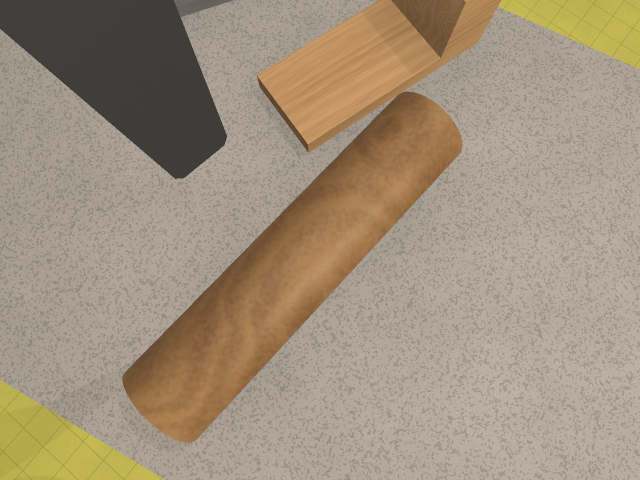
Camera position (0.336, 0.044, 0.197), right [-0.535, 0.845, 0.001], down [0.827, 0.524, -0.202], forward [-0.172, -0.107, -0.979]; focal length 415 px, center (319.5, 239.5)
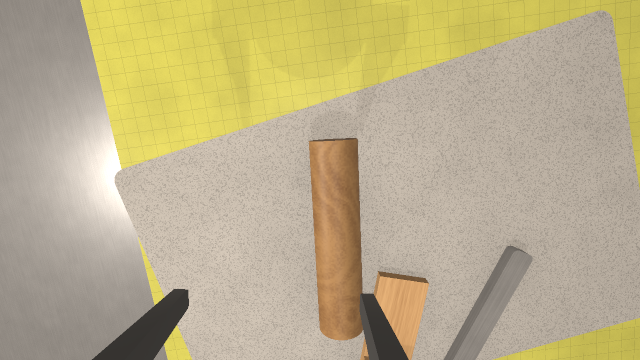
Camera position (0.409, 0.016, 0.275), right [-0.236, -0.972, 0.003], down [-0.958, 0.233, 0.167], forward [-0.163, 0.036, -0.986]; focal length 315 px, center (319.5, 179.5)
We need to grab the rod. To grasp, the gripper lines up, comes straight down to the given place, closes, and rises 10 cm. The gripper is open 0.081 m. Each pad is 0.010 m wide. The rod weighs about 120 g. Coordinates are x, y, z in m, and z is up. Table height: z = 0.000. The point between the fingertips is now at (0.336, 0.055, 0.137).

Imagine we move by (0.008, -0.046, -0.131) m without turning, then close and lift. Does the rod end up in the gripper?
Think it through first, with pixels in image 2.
Open fingertips: (297, 197) and (389, 200)
Their height above the table: 0.007 m
Way in: clear.
The fingers overlap it by 0.033 m from their tips.
Width at the pads: 0.039 m
Once gripped, the pads press on it head-on.
Weight: about 120 g
Center of mass: (337, 237), 0.031 m horizontally from the middle of where it's gripped
The pads can hold that.
Answer: Yes.
